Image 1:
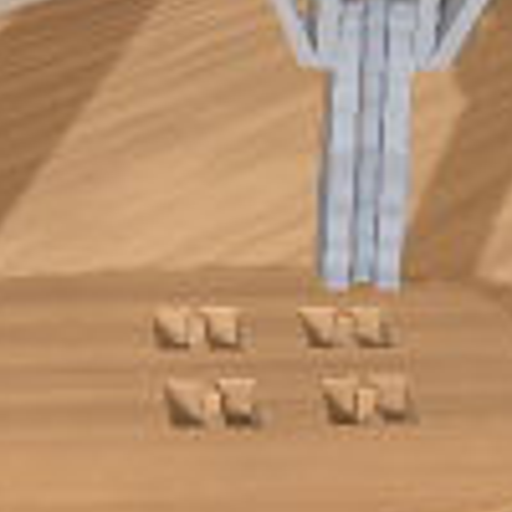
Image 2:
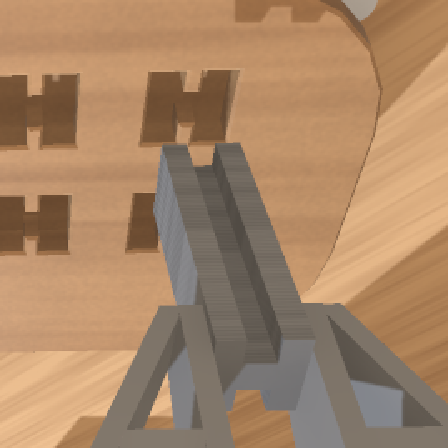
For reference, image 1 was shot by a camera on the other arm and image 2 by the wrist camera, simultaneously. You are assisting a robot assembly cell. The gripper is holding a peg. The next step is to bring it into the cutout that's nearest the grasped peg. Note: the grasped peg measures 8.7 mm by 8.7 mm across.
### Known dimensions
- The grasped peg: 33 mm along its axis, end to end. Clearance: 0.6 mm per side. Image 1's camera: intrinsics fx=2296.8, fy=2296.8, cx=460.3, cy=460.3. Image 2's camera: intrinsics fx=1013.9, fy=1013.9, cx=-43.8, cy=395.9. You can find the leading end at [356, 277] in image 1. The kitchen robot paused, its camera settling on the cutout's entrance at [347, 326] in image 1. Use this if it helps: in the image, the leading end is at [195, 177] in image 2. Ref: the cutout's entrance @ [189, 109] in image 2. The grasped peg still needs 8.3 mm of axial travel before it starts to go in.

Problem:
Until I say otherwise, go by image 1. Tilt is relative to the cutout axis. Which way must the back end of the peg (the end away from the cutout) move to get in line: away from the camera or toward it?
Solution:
Toward it
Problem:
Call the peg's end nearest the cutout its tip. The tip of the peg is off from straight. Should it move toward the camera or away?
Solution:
away
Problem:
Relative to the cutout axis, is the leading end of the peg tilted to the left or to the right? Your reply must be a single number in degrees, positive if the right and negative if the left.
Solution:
1
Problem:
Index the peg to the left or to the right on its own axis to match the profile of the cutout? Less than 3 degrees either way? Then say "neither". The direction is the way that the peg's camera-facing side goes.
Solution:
neither
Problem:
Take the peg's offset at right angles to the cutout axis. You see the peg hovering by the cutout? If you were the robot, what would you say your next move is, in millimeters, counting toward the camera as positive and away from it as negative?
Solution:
-3.1 mm
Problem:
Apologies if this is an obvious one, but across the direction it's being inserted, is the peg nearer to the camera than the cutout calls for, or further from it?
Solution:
nearer
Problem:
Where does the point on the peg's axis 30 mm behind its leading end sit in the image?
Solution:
[369, 25]
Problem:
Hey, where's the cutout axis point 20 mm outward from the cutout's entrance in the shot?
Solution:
[357, 175]
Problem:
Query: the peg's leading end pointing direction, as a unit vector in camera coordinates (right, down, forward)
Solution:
[-0.07, 0.92, 0.38]
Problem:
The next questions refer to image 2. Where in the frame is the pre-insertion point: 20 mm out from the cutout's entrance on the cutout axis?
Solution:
[214, 228]
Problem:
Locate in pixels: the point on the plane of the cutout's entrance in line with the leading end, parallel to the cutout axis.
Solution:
[186, 131]
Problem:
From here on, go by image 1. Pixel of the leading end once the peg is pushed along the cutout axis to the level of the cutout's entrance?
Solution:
[351, 339]
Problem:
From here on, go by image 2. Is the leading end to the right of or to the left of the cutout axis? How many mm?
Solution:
left, 0.9 mm
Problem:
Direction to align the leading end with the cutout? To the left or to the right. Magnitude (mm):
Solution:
right, 0.9 mm
